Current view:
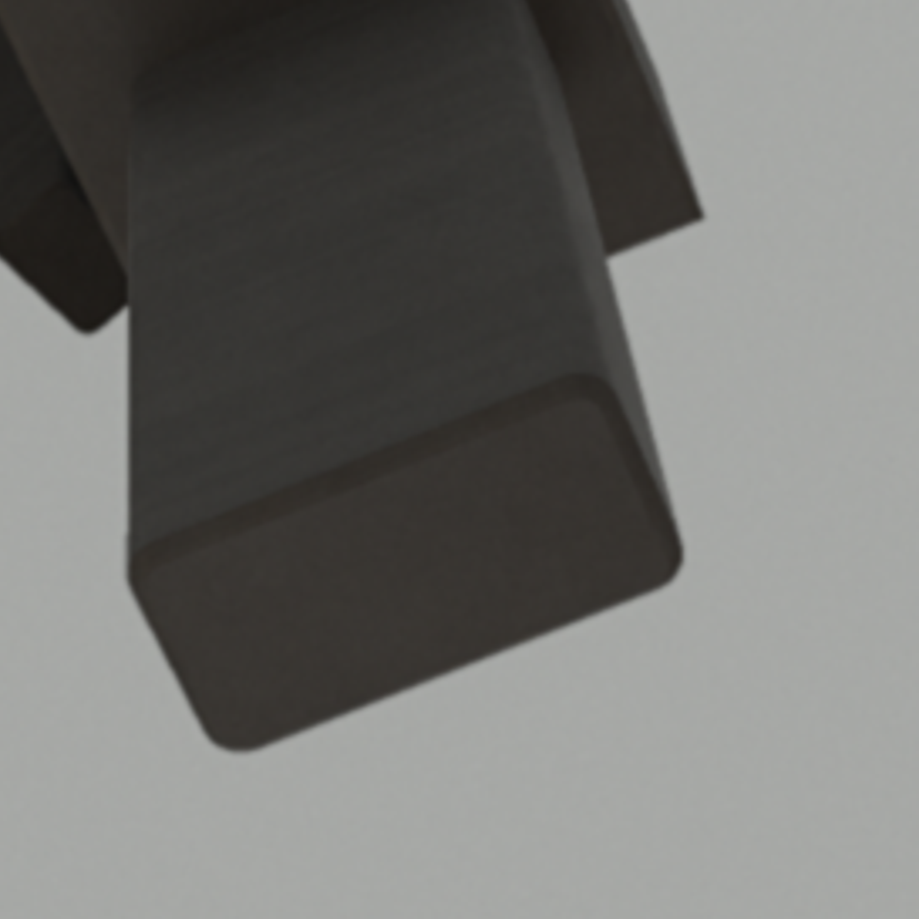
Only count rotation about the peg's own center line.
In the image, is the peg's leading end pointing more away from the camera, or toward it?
toward
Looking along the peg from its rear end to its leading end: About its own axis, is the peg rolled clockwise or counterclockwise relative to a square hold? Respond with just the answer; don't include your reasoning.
counterclockwise
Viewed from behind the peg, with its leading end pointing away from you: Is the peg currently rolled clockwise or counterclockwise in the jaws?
counterclockwise
